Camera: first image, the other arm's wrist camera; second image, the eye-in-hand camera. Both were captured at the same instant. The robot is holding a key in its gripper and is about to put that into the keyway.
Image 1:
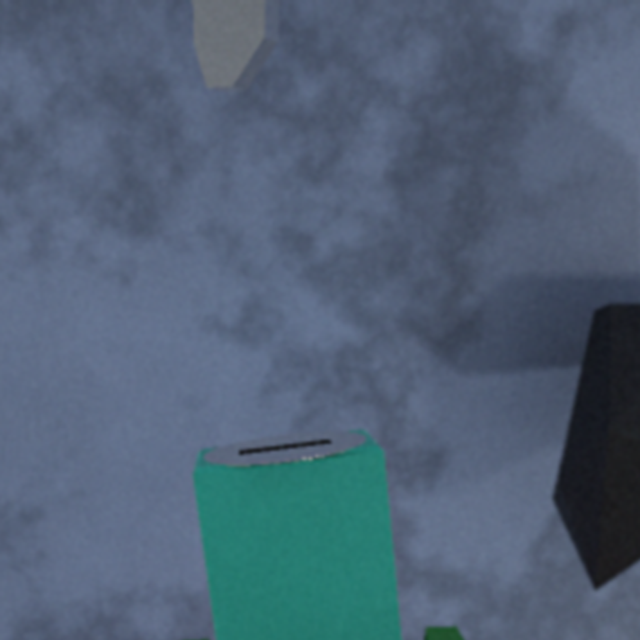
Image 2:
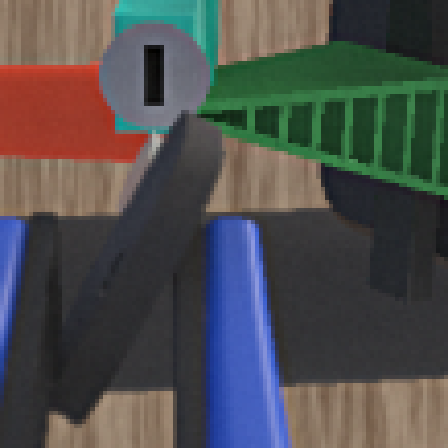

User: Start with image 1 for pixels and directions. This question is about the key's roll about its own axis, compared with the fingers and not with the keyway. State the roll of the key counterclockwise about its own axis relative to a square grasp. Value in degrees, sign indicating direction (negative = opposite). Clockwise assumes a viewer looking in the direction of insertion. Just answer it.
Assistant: -28.6
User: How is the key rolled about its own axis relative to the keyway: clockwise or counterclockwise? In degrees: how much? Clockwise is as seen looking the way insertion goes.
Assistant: Clockwise, 28.6 deg
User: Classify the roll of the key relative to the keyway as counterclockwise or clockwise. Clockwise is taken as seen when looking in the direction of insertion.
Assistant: Clockwise
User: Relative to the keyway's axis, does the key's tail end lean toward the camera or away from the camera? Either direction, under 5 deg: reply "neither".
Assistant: neither
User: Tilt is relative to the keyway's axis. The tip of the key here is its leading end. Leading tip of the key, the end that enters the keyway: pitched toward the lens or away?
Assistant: Away
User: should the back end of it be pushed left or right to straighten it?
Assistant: left
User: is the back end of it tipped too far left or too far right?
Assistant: right
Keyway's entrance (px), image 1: (284, 447)
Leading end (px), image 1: (226, 89)
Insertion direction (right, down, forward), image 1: [0.12, 0.96, 0.24]
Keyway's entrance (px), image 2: (154, 75)
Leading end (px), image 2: (145, 162)
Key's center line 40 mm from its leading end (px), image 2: (131, 279)
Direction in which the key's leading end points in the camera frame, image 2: [0.00, -0.01, 1.00]
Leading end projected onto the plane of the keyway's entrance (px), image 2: (163, 85)
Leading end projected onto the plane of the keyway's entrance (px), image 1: (271, 451)
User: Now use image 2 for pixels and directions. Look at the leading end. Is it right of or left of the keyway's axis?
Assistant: Right
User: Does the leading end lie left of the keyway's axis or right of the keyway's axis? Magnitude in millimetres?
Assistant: Right, 1.4 mm
